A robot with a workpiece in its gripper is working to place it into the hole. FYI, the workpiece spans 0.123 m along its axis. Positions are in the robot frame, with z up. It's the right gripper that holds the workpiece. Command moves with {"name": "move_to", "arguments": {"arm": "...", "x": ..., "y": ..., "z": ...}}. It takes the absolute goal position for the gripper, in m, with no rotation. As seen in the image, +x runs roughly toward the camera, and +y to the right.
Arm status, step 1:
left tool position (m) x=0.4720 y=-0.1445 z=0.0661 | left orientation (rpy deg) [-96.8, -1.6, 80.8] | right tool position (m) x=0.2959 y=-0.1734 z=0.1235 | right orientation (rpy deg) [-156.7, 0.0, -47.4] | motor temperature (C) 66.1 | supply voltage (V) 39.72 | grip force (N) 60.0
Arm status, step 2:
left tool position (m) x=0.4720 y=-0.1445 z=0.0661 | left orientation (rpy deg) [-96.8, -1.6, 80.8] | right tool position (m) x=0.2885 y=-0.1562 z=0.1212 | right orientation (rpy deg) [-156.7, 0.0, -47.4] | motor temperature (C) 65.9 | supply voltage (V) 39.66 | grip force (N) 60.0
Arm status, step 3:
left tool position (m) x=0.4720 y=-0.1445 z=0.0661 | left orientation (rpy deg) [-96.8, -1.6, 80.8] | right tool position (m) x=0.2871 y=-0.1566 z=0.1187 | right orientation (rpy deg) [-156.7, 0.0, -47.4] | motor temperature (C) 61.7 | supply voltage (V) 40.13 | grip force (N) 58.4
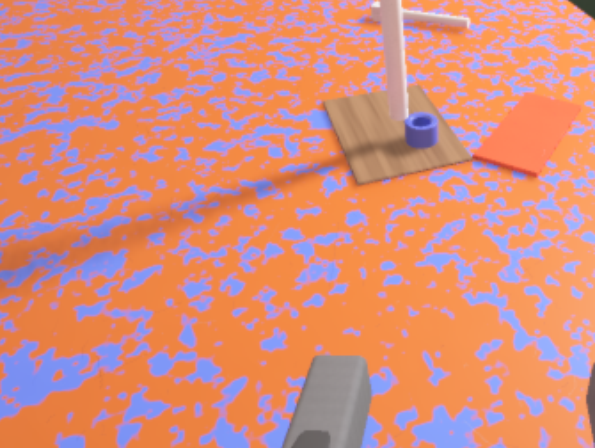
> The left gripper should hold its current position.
{"name": "move_to", "arguments": {"arm": "left", "x": 0.4720, "y": -0.1445, "z": 0.0661}}
